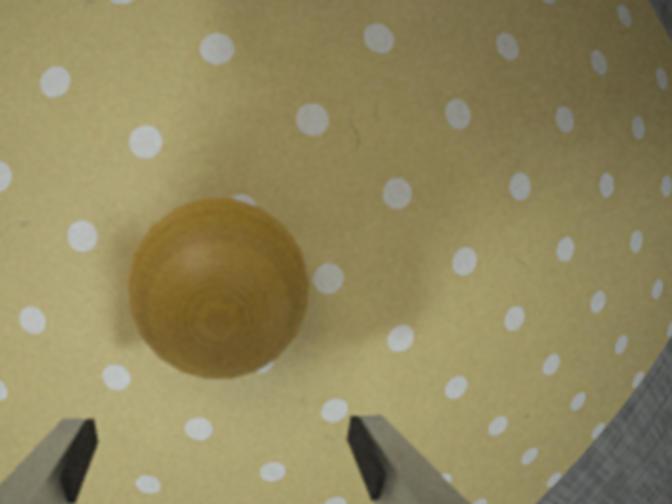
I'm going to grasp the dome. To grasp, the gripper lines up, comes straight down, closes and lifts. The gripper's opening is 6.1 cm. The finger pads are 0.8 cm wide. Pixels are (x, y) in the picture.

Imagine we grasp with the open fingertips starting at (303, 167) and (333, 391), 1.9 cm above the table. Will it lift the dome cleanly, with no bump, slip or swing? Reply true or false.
false
